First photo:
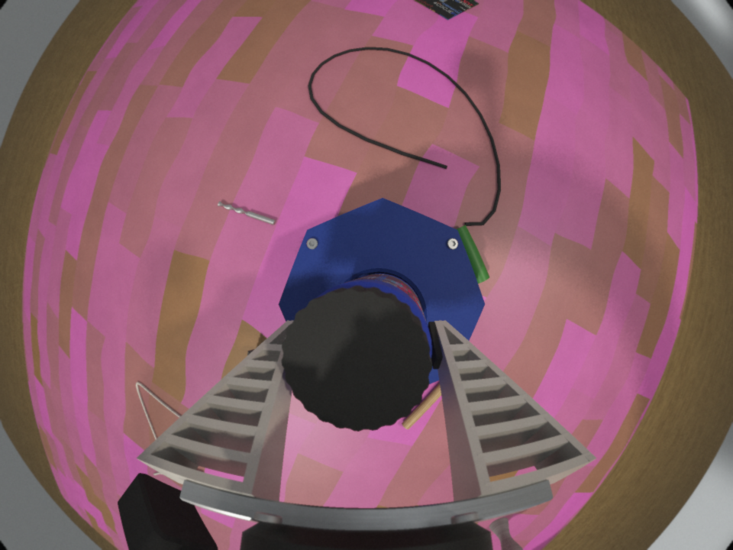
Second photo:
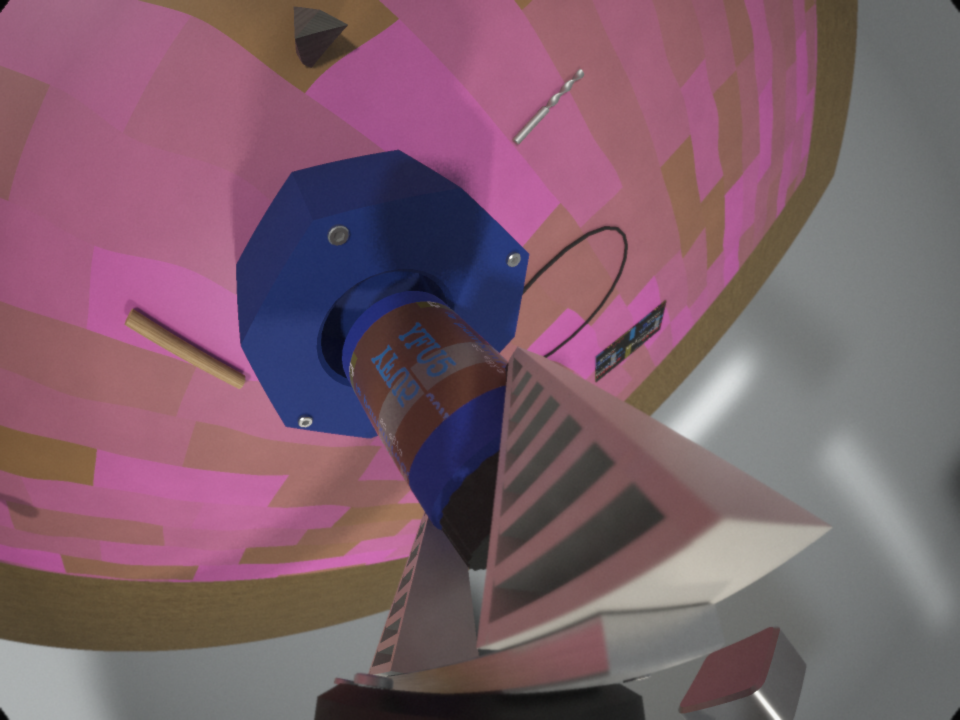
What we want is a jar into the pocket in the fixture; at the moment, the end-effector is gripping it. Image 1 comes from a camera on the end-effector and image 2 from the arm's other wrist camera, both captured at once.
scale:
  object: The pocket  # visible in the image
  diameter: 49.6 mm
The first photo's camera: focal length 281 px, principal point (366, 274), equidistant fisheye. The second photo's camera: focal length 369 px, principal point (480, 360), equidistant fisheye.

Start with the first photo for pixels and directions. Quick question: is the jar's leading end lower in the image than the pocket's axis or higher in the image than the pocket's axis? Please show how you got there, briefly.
Leading end at (380, 314), pocket at (378, 317)
Gap along the axis ≈ 4.2 mm
Pushed straight in, it lands at (380, 313)
Its miss has a component of 4.1 px up in the image
Scale that way ≈ 1.8 px/mm
Offset = 4.1 / 1.8 = 2.3 mm
Final answer: higher
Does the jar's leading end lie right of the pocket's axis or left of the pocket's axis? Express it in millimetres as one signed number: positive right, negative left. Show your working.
Leading end at (380, 314), pocket at (378, 317)
Gap along the axis ≈ 4.2 mm
Pushed straight in, it lands at (380, 313)
Its miss has a component of 1.7 px right
Scale that way ≈ 1.83 px/mm
Offset = 1.7 / 1.83 = 0.9 mm
Final answer: 0.9
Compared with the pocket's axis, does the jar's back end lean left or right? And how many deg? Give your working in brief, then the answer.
Leading end at (380, 314)
50 mm back along its center line: (367, 339)
If it were straight, that would be at (383, 339)
The difference has a component of 15.9 px left
At about 2.81 px/mm, that's 15.9 / 2.81 = 5.7 mm
Its back end leans asin(5.7 / 50) = 7° that way, so its leading end points right
Final answer: left, 7°
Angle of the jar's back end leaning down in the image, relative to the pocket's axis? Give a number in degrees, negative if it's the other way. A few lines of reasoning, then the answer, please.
Leading end at (380, 314)
50 mm back along its center line: (367, 339)
If it were straight, that would be at (383, 339)
The difference has a component of 0.1 px down in the image
At about 2.68 px/mm, that's 0.1 / 2.68 = 0.0 mm
Its back end leans asin(0.0 / 50) = 0° that way
Final answer: 0
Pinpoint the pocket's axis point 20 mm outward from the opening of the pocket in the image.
(379, 325)
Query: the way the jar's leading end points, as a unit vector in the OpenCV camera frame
[0.14, -0.04, 0.99]
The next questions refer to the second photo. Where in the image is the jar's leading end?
(398, 344)
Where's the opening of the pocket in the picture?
(389, 334)
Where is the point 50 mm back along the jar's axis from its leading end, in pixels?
(476, 442)
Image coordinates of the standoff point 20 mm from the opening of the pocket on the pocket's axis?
(411, 372)
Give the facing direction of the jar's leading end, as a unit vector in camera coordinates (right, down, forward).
[-0.56, -0.56, 0.61]
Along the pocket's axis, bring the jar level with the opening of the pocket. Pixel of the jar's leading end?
(394, 336)
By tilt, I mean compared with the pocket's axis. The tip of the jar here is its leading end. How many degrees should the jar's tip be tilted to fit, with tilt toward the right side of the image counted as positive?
4°
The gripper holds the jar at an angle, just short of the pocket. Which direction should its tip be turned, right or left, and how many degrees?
Right, 4 degrees
